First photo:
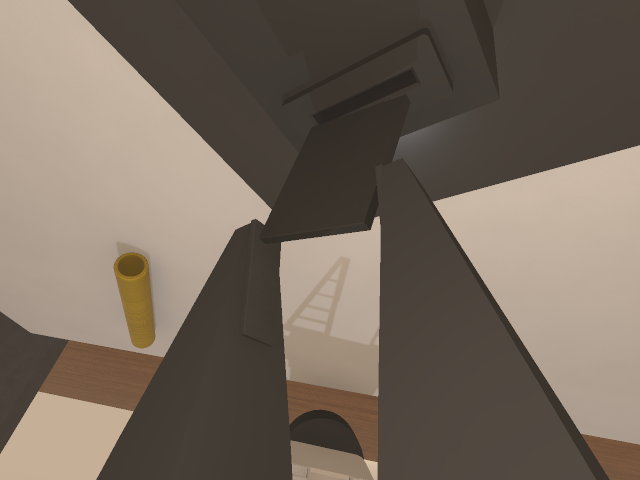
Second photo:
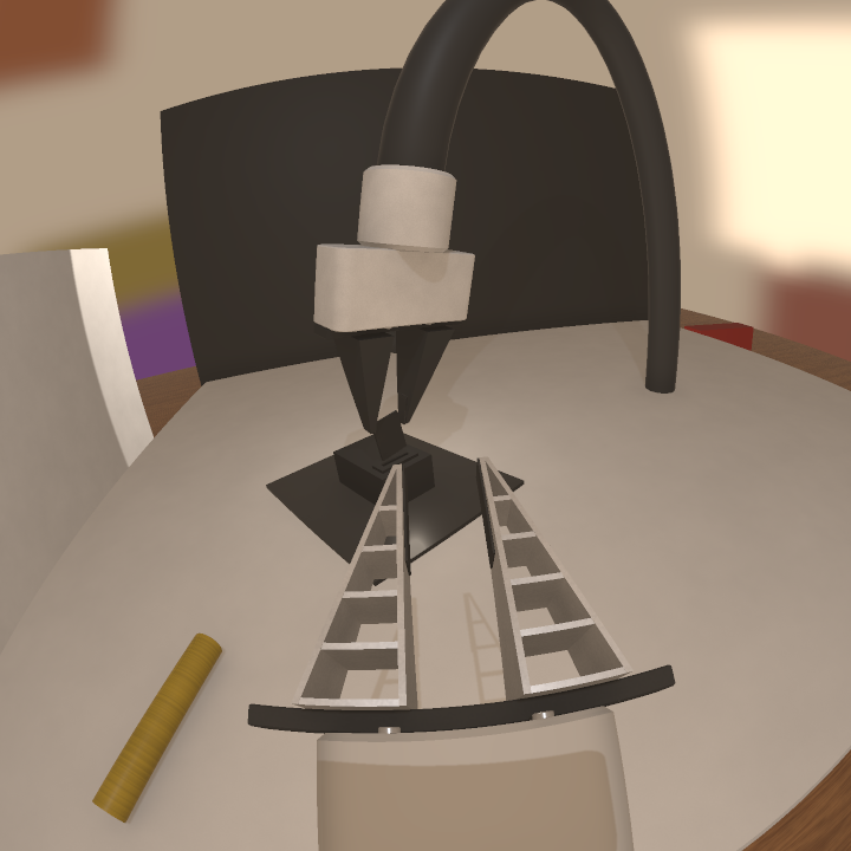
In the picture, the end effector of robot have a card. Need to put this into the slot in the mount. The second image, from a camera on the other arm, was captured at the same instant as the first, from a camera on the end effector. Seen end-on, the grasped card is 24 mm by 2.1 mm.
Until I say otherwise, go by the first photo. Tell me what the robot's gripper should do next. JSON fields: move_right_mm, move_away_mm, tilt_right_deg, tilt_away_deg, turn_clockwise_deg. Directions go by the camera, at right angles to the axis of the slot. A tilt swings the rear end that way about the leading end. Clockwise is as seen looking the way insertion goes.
{"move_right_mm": 0.1, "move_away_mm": 0.1, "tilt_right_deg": 6, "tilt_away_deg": -6, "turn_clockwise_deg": 0}
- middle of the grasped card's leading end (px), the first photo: [357, 115]
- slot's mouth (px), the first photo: [361, 101]
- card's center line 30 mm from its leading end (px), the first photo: [312, 226]
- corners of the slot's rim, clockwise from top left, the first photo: [311, 117], [411, 71], [417, 83], [319, 127]
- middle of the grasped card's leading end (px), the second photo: [394, 453]
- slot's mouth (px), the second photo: [395, 458]
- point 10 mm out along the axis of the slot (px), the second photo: [393, 447]
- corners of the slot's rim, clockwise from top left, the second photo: [381, 464], [406, 452], [408, 453], [383, 465]
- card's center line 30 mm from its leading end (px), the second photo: [384, 419]
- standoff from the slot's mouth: 5.1 mm
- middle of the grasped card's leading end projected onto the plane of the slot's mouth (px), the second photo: [395, 458]
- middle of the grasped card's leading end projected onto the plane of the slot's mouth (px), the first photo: [360, 101]
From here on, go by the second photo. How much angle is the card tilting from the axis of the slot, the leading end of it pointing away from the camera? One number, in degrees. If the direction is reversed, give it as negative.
5
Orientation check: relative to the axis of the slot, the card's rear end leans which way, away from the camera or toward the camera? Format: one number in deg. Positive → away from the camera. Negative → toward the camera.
-5
